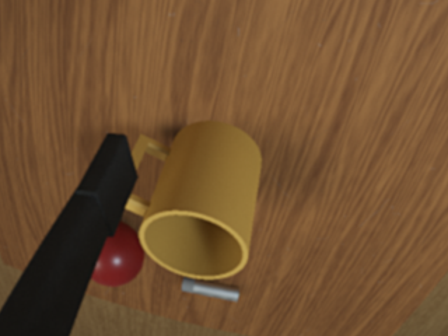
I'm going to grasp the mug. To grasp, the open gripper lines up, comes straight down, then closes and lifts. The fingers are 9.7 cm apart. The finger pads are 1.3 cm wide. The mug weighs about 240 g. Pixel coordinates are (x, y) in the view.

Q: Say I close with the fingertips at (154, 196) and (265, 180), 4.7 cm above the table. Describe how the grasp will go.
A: It's held firmly, and lifts cleanly.
